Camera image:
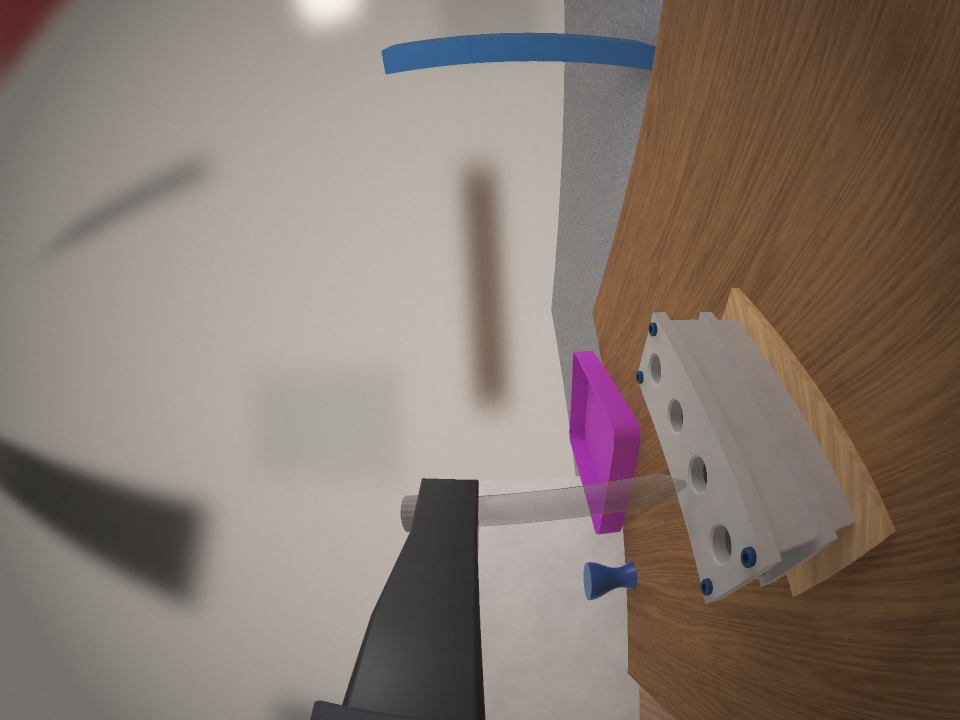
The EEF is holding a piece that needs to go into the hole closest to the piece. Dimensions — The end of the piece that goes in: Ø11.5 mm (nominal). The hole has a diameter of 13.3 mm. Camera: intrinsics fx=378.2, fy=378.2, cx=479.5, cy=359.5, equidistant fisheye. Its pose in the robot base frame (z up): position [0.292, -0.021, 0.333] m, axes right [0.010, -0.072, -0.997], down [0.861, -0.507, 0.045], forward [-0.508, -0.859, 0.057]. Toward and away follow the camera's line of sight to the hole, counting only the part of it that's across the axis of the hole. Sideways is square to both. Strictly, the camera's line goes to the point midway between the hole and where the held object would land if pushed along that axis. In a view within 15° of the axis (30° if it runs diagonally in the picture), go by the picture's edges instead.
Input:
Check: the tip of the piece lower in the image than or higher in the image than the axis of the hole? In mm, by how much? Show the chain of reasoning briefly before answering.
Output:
Leading end at [685, 483], hole at [697, 475]
Gap along the axis ≈ 3.0 mm
Pushed straight in, it lands at [691, 482]
Its miss has a component of 6.7 px toward the bottom of the picture
Scale that way ≈ 2.64 px/mm
Offset = 6.7 / 2.64 = 2.5 mm
=> lower, 2.5 mm
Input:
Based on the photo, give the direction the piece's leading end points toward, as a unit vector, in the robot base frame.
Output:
[-0.03, 0.09, -1.00]
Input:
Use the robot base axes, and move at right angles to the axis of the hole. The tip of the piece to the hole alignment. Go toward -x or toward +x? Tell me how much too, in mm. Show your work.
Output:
Move toward the bottom of the picture ≈ -2.5 mm, along [0.99, -0.17, 0.00]
Move away from the viewer ≈ -5.1 mm, along [-0.17, -0.99, 0.00]
x: -2.5 × 0.99 + -5.1 × -0.17 = -1.6 mm
=> -x, 1.6 mm
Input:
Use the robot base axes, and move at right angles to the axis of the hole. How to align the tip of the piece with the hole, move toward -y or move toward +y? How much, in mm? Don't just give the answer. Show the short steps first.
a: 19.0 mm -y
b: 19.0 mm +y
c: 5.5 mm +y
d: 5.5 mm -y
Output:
Move toward the bottom of the picture ≈ -2.5 mm, along [0.99, -0.17, 0.00]
Move away from the viewer ≈ -5.1 mm, along [-0.17, -0.99, 0.00]
y: -2.5 × -0.17 + -5.1 × -0.99 = 5.5 mm
=> c
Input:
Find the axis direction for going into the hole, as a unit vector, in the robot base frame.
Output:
[0.00, 0.00, -1.00]
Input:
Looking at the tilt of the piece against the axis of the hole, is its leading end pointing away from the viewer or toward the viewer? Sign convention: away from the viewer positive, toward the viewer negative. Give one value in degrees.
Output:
-5
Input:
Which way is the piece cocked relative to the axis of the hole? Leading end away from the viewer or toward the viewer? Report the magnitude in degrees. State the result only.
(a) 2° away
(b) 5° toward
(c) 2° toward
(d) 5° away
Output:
b
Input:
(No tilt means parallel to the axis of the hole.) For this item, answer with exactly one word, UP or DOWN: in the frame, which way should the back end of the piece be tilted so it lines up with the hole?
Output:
UP
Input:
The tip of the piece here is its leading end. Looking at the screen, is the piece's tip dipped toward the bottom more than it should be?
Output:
No
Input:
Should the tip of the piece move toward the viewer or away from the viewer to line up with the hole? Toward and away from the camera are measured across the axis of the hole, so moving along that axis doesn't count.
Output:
toward
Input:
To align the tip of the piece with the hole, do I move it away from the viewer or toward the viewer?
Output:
toward
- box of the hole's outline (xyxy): [689, 457, 705, 492]
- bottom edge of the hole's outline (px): [698, 492]
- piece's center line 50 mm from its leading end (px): [555, 504]
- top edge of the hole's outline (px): [695, 457]
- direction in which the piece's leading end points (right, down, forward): [0.99, -0.12, -0.12]
